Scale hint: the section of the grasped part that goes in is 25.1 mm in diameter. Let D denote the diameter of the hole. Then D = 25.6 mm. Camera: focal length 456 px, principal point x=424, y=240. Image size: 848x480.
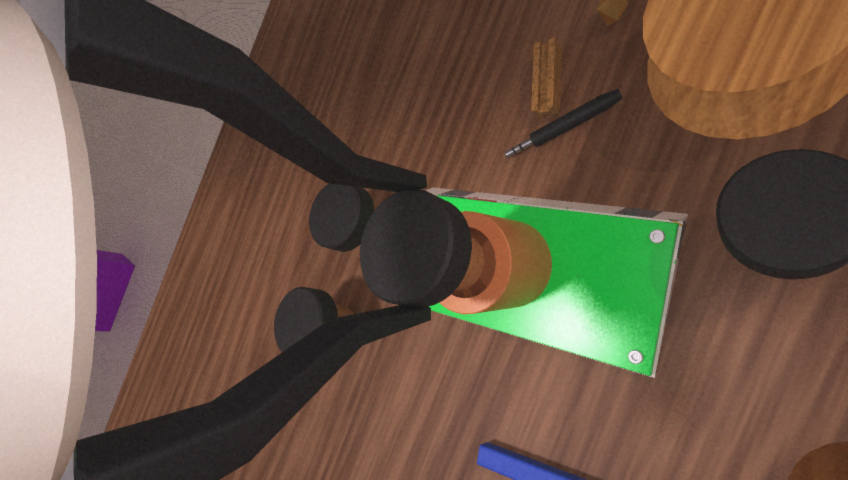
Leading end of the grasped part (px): x=459, y=262
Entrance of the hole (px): x=463, y=262
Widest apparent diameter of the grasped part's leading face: 56 px
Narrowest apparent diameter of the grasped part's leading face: 47 px
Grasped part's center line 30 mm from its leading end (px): x=407, y=246
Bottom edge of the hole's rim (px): x=462, y=298
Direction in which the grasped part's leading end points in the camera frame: [0.58, 0.19, 0.79]
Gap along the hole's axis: 3 mm
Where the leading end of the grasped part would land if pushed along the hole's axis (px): x=463, y=262
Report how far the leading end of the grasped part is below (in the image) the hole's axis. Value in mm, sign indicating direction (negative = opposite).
0
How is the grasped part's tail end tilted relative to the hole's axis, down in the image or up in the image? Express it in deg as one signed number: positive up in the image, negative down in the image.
8
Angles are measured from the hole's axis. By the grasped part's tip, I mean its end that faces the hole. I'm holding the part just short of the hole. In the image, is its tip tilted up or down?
Down
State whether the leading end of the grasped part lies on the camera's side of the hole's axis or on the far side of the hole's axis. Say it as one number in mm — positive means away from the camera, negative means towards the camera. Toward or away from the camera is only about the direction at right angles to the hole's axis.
0
